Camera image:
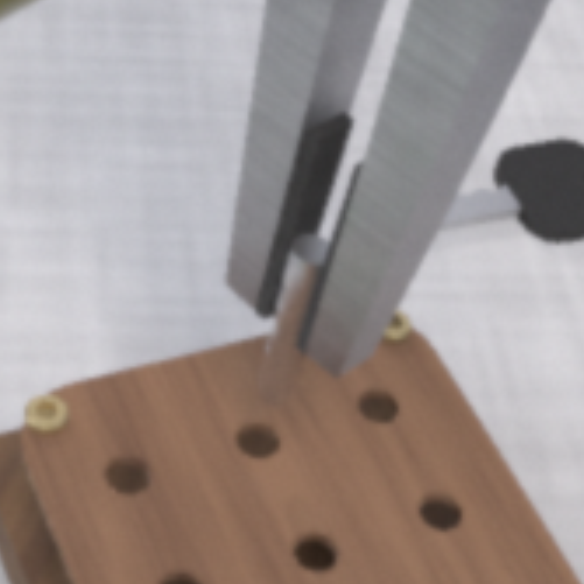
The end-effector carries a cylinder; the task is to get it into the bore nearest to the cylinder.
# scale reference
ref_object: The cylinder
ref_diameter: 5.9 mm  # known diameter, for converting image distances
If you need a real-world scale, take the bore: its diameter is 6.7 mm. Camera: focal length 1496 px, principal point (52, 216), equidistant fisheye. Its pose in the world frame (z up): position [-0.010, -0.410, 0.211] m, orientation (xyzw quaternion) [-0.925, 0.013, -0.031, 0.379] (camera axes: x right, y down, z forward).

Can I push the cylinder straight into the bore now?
Not yet. Tilt the cylinder's tail end 3 degrees towards the camera, pivoting on its leading end. Shift the cylinder 0.7 mm left and 1.1 mm towards the camera. Then slide it straight in.
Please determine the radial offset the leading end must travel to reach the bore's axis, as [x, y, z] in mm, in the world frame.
[-1.0, -0.8, 0.0]
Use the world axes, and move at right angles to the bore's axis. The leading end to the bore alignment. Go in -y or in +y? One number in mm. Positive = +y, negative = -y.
-0.8
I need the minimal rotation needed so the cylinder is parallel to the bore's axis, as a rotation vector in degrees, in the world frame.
[2, -1, 0]
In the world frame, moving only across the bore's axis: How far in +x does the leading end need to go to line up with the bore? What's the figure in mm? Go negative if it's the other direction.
-1.0
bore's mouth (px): (258, 439)
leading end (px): (273, 397)
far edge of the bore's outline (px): (262, 422)
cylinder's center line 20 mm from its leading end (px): (298, 304)
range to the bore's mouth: 23.2 cm
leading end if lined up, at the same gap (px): (268, 401)
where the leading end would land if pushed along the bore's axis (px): (264, 434)
